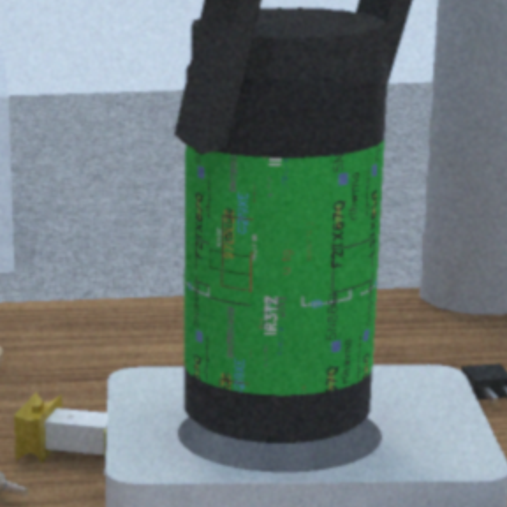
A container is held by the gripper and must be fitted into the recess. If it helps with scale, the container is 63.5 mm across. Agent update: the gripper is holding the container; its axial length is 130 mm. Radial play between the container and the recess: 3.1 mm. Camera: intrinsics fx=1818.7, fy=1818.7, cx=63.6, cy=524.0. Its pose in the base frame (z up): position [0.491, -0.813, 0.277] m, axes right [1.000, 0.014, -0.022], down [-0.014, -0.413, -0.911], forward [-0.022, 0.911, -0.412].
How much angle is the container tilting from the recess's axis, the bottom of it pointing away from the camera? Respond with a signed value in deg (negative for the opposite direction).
0

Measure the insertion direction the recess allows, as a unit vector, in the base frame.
[0.00, 0.00, -1.00]

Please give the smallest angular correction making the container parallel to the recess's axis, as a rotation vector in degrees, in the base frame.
[0, 0, 0]

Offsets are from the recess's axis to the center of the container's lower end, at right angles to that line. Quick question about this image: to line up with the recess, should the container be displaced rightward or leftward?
It should be displaced rightward.

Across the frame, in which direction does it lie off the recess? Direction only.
left

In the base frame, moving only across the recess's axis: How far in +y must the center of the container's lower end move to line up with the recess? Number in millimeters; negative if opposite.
-2

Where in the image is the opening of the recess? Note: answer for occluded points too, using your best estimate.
[279, 433]

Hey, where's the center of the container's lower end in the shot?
[276, 411]

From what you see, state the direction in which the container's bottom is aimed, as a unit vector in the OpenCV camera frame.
[0.02, 0.91, 0.41]

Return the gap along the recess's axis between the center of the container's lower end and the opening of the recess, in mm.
7 mm

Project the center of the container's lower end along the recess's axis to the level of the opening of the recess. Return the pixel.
[275, 431]

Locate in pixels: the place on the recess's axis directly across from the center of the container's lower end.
[279, 413]
